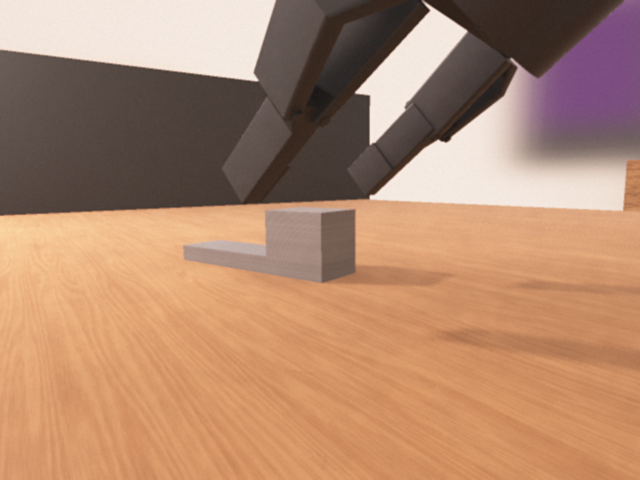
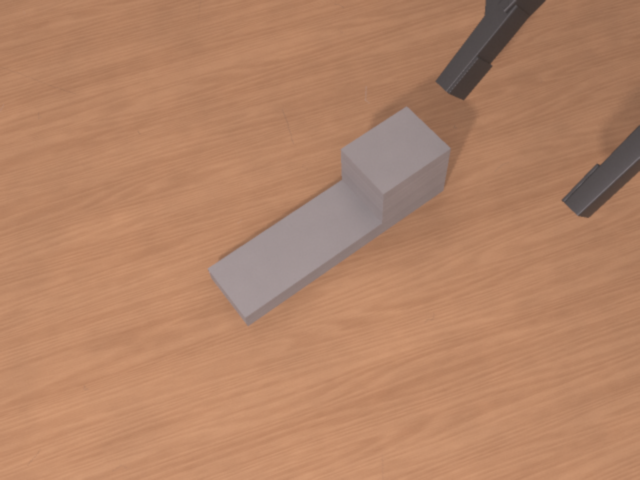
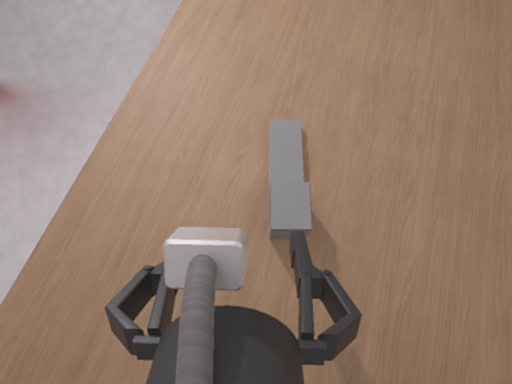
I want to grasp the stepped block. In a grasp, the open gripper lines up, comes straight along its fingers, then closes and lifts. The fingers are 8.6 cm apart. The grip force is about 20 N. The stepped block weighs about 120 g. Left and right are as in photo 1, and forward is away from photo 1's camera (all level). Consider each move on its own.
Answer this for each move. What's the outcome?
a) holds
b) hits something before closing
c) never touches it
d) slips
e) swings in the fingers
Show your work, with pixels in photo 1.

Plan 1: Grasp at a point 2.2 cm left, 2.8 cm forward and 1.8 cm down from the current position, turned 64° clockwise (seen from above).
Open fingertips: (212, 213) and (346, 214)
Their height above the table: 4.4 cm
Way in: clear.
Between the pads: nothing. They close 0.8 cm short of it.
Answer: c

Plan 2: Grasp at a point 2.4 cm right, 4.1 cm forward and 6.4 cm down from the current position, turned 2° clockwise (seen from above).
Open fingertips: (304, 293) and (385, 270)
Their height above the table: -0.1 cm
Way in: a finger hits the table at (324, 298).
Answer: b

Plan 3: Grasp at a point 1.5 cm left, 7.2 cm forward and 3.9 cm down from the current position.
Open fingertips: (246, 245) and (329, 232)
Their height above the table: 2.4 cm
Way in: clear.
The fingers overlap it by 4.5 cm from their tips.
Width at the pads: 3.8 cm
Once gripped, the pads press on it head-on.
Weight: about 120 g
Center of mass: (283, 246)
The pads can hold that.
Answer: a

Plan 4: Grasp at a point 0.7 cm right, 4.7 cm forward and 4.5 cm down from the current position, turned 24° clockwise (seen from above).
Open fingertips: (262, 256) and (377, 245)
Their height above the table: 1.8 cm
Way in: clear.
The fingers overlap it by 2.6 cm from their tips.
Width at the pads: 4.3 cm
Once gripped, the pads press on it about 10° from head-on.
Weight: about 120 g
Center of mass: (283, 246)
The pads can hold that.
Answer: a

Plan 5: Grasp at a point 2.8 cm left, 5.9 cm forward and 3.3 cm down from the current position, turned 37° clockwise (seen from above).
Open fingertips: (207, 235) and (332, 229)
Their height above the table: 2.9 cm
Way in: a finger hits the stepped block at (341, 210).
Answer: b

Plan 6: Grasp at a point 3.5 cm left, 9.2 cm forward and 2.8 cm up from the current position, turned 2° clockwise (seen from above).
Open fingertips: (217, 141) and (305, 147)
Their height above the table: 9.1 cm
Way in: clear.
Between the pads: nothing. They close 5.0 cm to the side of it.
Answer: c
